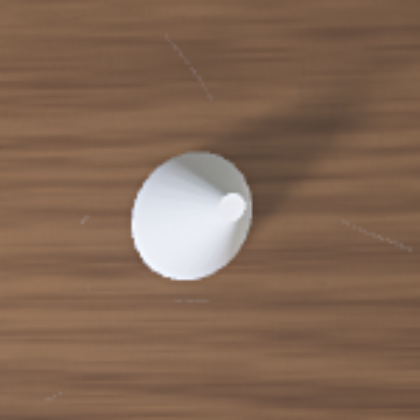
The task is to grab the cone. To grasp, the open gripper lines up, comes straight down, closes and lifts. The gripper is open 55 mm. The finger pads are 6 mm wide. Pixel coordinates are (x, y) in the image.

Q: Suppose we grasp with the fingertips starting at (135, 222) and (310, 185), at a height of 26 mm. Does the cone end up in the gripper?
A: Yes.
